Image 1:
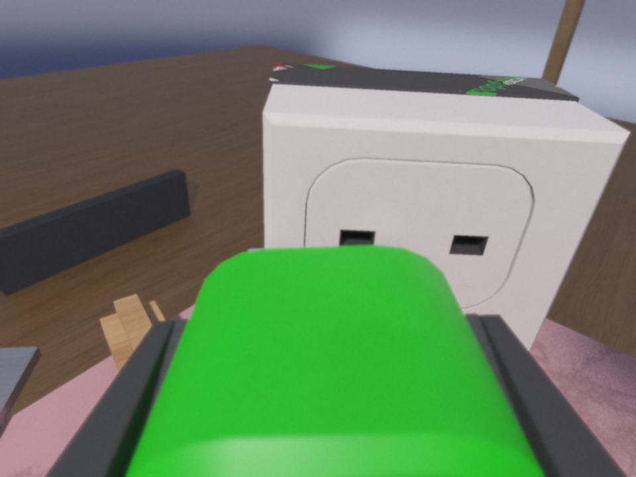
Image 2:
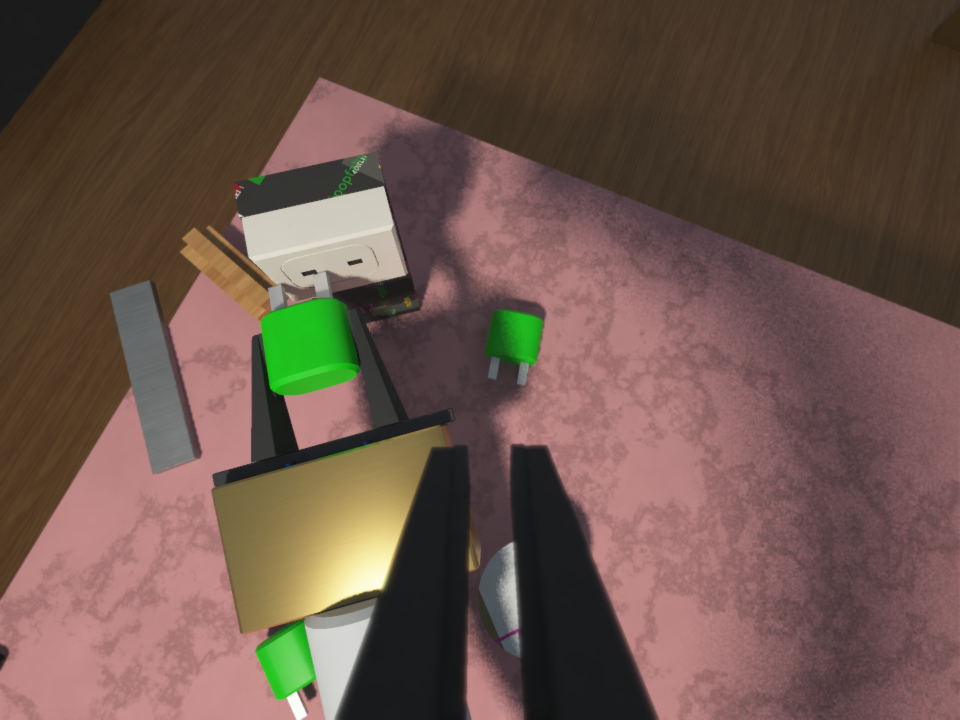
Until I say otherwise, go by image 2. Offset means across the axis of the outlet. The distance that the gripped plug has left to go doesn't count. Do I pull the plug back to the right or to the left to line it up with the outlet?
right

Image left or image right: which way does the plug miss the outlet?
Image left

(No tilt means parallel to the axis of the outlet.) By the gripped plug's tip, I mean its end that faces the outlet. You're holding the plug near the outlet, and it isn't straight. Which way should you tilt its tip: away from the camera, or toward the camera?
toward

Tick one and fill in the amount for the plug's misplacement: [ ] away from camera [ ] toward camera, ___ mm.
Away from camera, 6 mm

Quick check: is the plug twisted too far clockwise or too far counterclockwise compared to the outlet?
counterclockwise

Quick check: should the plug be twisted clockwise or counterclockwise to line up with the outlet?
clockwise
